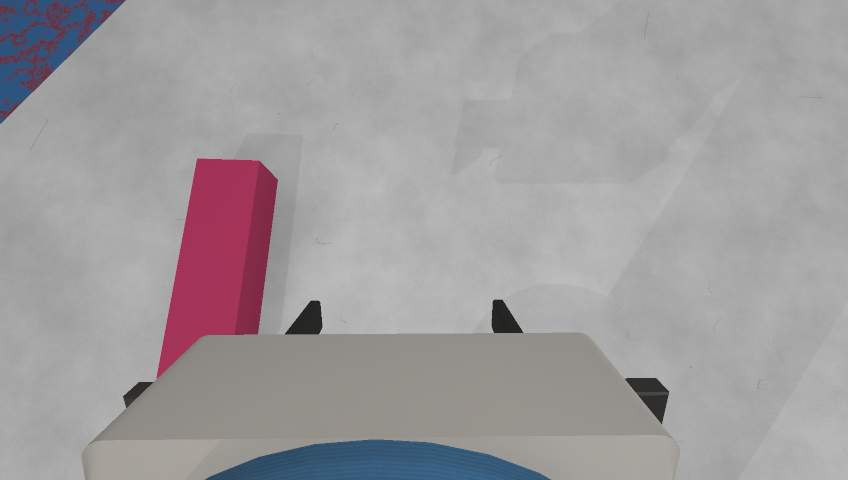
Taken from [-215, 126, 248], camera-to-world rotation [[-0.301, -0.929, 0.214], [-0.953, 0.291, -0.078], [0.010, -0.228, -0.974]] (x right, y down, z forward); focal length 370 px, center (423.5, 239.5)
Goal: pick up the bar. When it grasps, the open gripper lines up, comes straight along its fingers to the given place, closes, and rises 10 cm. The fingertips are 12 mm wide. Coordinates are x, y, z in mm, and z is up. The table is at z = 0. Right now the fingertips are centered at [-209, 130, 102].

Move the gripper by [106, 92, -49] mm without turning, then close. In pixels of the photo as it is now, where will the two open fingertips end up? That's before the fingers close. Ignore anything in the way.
[137, 182] and [256, 182]

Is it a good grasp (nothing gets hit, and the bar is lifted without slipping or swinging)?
No.
